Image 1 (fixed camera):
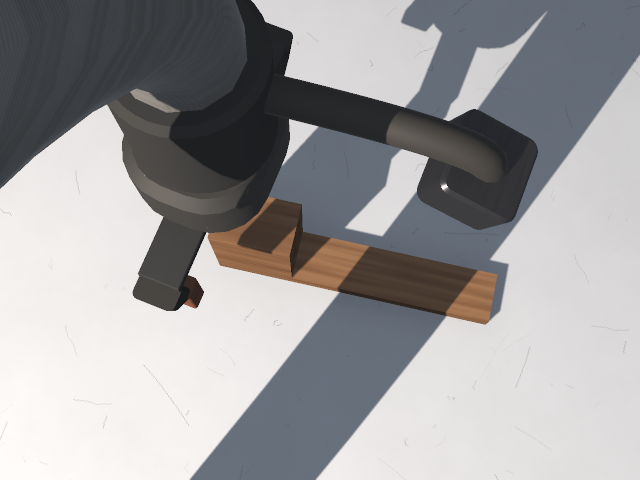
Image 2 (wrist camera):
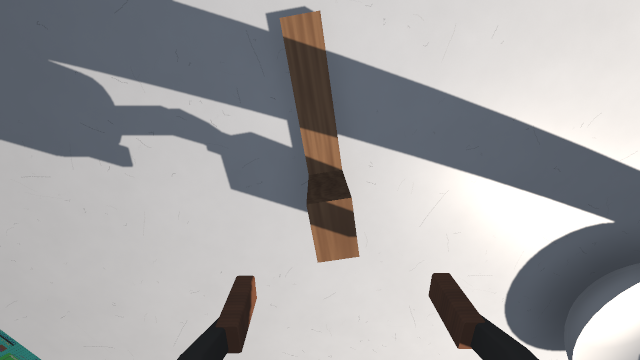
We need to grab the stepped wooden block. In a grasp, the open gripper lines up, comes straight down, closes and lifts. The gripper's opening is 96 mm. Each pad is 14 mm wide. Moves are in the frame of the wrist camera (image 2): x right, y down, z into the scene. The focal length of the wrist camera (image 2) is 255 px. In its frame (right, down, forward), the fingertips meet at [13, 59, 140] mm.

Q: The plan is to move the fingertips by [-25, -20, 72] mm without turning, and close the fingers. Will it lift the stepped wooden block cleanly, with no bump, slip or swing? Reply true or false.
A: true

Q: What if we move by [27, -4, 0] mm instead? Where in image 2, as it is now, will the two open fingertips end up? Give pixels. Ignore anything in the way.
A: [305, 279] and [479, 277]

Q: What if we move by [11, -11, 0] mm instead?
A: [276, 267] and [450, 264]

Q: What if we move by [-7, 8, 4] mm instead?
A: [244, 297] and [413, 295]

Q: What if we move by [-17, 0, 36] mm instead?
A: [244, 265] and [382, 263]
